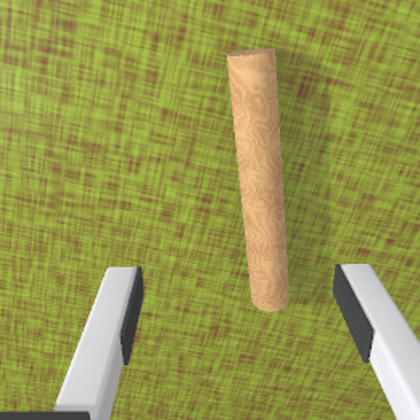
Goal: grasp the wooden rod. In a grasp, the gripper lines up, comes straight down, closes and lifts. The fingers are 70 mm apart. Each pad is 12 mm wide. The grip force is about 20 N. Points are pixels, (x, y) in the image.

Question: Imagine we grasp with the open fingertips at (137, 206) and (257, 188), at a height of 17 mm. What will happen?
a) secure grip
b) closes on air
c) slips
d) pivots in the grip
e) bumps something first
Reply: e
